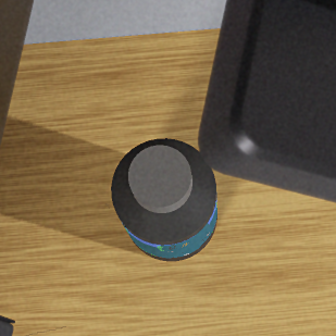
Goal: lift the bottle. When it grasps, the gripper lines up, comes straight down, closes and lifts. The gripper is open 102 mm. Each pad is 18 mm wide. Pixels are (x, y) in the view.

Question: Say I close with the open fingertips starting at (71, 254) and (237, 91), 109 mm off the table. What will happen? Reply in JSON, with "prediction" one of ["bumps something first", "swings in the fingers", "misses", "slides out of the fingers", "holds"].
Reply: {"prediction": "misses"}
